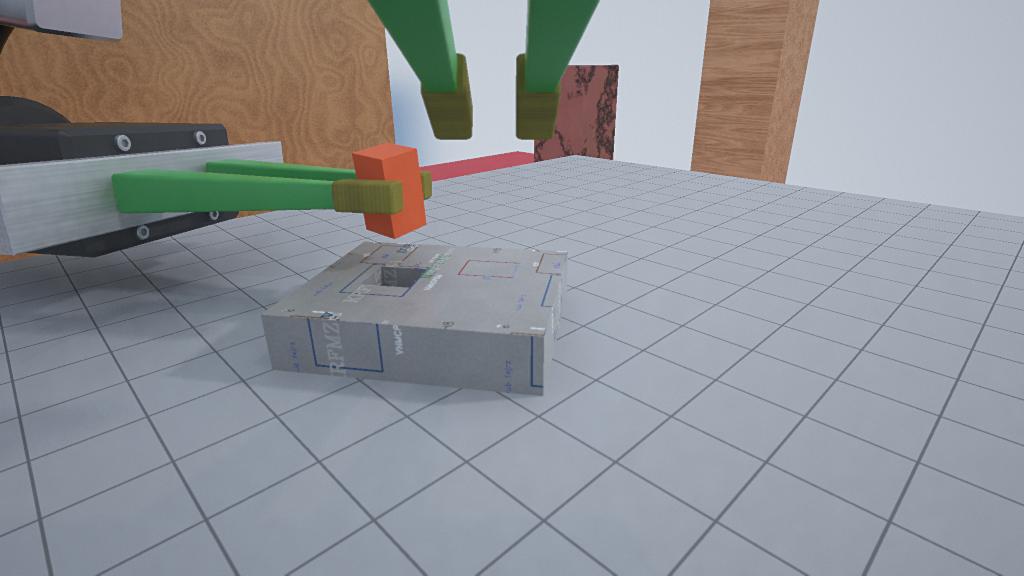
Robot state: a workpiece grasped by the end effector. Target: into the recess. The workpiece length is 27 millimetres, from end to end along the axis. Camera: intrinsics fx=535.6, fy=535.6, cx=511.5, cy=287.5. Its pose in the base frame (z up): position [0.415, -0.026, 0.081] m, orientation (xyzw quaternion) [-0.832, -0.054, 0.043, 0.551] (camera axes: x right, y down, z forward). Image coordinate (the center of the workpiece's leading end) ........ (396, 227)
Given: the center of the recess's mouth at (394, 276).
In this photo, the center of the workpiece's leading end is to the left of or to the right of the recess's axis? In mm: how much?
2.4 mm right
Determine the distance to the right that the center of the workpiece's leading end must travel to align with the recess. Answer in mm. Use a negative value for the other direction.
-2.4
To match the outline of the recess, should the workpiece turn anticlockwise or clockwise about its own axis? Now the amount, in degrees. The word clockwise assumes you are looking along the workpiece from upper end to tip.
28° anticlockwise
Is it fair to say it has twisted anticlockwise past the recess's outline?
No
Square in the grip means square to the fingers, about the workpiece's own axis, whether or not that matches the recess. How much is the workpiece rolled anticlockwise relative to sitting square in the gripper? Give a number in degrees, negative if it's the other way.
-28
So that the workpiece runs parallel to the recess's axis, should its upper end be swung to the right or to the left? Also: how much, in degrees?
3° right
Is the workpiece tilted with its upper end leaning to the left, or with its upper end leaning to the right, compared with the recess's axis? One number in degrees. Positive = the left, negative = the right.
3
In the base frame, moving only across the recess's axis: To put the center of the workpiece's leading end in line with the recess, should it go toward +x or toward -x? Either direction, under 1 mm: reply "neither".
+x
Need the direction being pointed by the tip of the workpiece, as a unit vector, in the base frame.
[0.01, 0.12, -0.99]
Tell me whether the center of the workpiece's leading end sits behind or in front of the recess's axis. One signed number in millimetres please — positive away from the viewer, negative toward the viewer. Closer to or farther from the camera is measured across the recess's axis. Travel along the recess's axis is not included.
17.5
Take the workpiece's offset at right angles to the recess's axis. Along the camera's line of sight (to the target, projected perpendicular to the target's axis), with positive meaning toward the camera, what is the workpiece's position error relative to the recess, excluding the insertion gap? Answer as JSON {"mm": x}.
{"mm": -17.5}
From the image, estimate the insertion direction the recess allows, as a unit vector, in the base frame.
[0.00, 0.00, -1.00]
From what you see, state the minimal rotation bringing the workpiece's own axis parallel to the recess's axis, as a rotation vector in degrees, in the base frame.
[-7, 1, 0]
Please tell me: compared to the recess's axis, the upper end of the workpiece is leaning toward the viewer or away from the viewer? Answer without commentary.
Toward
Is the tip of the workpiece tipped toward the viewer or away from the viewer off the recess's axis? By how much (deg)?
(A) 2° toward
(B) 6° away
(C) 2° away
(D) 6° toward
B
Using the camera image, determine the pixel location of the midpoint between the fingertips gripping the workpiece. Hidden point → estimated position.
(414, 191)
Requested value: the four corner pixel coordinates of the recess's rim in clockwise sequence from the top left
(360, 284), (381, 266), (426, 269), (409, 287)
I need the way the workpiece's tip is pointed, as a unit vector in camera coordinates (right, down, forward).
[0.04, 0.87, 0.49]
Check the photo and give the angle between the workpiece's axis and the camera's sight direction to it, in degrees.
68
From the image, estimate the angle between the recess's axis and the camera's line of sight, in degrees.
69
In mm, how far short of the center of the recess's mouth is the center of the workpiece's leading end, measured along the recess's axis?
11.3 mm
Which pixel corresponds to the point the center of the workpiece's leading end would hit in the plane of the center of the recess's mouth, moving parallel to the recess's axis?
(399, 258)
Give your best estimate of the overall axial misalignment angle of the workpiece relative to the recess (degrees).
7
